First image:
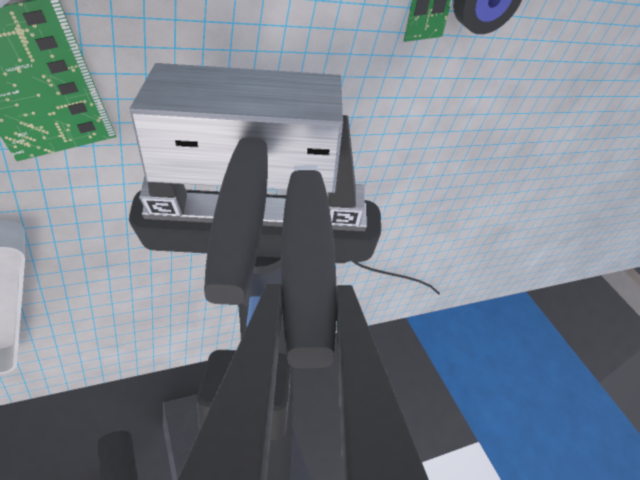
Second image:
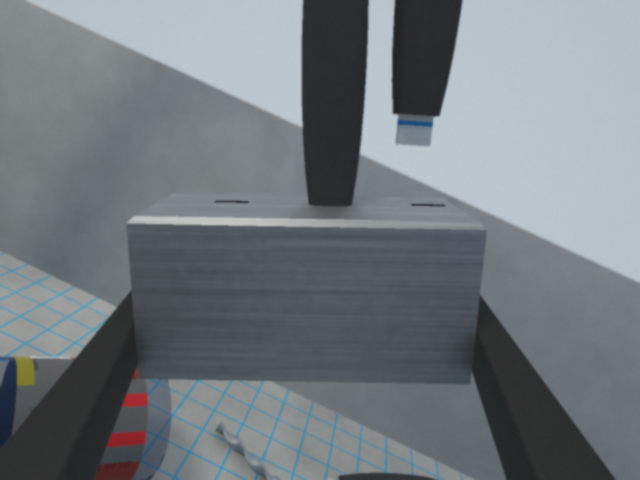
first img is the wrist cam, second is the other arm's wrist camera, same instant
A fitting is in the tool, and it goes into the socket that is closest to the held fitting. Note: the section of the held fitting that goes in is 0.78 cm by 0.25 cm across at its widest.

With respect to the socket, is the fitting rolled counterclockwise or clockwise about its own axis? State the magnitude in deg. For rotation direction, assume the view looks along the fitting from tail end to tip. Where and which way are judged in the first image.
counterclockwise, 3 deg

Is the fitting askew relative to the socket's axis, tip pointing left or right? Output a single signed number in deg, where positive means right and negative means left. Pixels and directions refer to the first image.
-3

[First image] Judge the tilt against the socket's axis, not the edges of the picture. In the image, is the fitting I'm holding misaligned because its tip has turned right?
No

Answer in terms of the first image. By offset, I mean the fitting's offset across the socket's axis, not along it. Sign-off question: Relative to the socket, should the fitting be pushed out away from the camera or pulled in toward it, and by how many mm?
Out away from the camera, 2.7 mm

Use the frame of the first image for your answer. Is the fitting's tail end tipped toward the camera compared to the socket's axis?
yes

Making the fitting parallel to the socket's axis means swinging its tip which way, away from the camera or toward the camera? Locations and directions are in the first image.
toward

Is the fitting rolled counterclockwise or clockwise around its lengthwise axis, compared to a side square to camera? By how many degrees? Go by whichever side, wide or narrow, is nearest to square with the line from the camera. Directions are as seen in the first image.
clockwise, 1 deg

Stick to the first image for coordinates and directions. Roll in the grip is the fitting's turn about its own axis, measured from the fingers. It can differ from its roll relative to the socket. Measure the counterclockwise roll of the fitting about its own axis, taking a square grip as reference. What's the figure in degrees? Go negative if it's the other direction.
0

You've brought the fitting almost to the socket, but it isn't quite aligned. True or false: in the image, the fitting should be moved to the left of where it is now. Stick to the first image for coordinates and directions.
False

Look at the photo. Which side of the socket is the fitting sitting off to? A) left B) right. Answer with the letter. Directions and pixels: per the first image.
A
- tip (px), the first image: (305, 168)
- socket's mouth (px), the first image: (318, 151)
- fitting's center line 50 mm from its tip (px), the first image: (308, 280)
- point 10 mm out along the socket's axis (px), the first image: (317, 168)
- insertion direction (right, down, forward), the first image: [0.02, -0.70, 0.72]
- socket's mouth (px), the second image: (428, 205)
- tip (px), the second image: (412, 145)
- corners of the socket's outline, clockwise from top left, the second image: (410, 203), (443, 204), (446, 206), (412, 205)
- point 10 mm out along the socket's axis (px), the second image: (431, 162)
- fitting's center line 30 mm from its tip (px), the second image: (427, 7)
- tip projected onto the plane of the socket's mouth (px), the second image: (408, 202)
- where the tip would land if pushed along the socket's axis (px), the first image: (307, 144)

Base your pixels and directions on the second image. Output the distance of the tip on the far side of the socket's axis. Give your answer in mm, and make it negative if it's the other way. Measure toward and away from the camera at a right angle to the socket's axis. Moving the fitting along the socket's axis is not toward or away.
+1.7

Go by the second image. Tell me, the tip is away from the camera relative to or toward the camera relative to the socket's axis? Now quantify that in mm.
away, 1.7 mm
